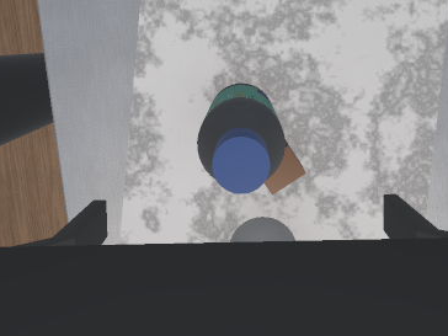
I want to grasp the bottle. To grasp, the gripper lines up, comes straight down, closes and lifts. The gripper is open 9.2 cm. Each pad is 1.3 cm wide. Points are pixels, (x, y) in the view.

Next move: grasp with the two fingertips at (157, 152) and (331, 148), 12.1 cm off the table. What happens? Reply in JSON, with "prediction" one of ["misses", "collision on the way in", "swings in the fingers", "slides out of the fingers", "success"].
{"prediction": "success"}
